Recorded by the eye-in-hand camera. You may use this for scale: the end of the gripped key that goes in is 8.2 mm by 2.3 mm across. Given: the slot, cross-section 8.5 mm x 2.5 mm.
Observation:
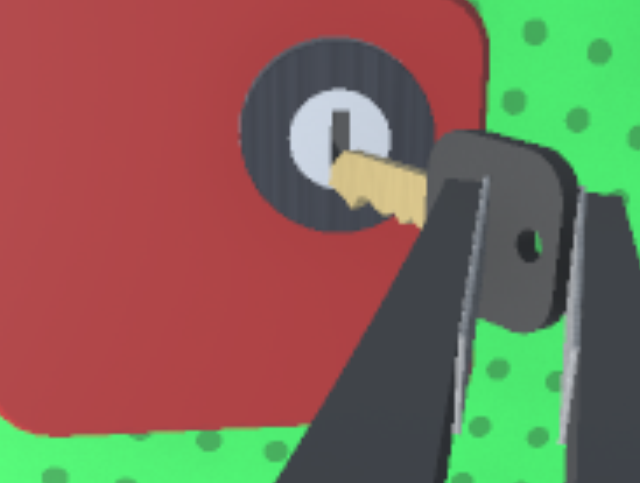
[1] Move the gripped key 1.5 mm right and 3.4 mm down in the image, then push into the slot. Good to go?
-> No. That move goes the wrong way. Tilt the gripped key's rear end 32.8° left and 3.3° up in the image, pivoting on its leading end. Move the gripped key 1.5 mm right and 3.4 mm up in the image. Then guide it straight in.
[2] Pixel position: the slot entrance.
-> (340, 140)
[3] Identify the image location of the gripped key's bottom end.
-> (336, 175)
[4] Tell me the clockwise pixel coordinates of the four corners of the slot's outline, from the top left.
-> (331, 109), (349, 110), (348, 169), (331, 169)
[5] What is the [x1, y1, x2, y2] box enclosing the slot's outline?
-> [331, 109, 349, 169]
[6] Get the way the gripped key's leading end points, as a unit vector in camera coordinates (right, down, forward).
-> [-0.74, -0.31, 0.60]
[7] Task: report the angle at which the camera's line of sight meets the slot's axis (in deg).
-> 13.1°
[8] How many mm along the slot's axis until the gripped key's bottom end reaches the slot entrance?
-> Hard to tell when looking along the axis: about 0 to 10 mm. A side view would settle it.
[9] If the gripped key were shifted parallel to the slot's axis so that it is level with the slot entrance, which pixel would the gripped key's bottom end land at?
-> (331, 164)
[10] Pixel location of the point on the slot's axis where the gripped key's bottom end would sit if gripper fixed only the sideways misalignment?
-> (345, 150)
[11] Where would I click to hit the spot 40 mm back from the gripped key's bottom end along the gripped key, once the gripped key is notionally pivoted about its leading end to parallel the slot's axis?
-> (375, 261)
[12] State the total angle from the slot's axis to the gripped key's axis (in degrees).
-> 33.0°
